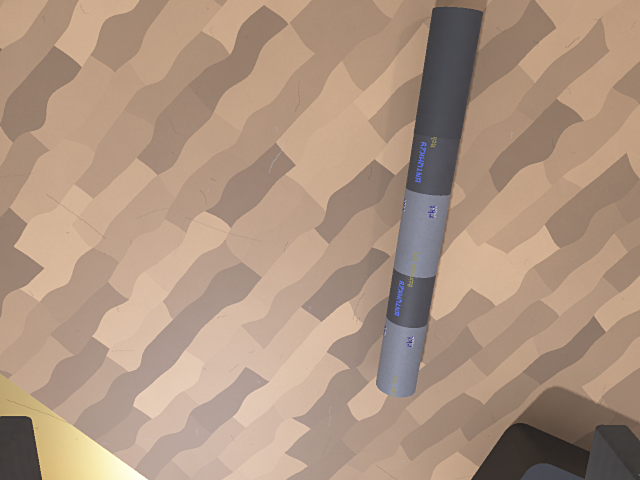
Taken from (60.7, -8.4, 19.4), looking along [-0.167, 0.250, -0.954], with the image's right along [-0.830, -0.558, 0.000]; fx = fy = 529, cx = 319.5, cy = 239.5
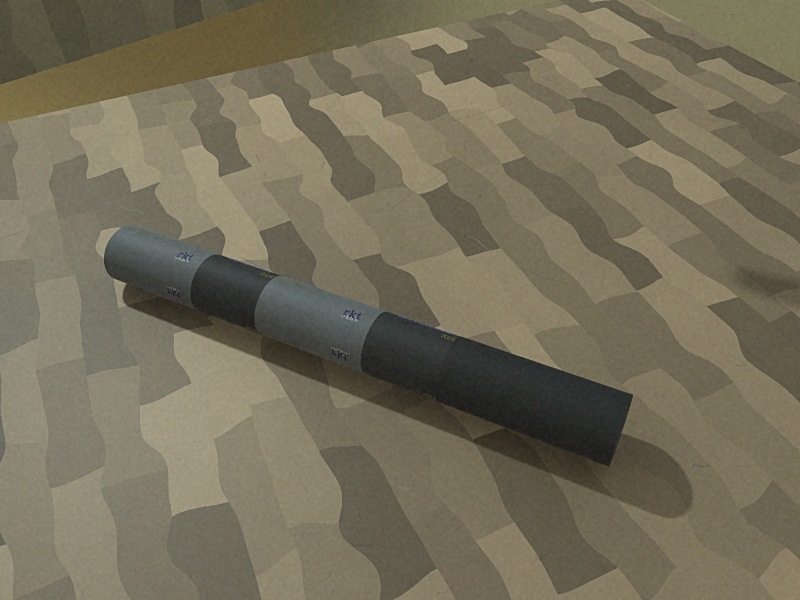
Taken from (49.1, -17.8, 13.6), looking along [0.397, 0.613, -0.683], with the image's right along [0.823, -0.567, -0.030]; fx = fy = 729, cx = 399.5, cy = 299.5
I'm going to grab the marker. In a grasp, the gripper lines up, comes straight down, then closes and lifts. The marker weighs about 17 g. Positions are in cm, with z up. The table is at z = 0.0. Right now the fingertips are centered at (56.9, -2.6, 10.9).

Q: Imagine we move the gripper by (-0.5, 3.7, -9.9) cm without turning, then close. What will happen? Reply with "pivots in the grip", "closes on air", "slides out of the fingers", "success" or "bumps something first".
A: bumps something first

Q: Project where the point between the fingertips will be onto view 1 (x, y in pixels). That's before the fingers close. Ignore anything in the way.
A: (275, 350)

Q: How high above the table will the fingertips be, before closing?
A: 1.0 cm
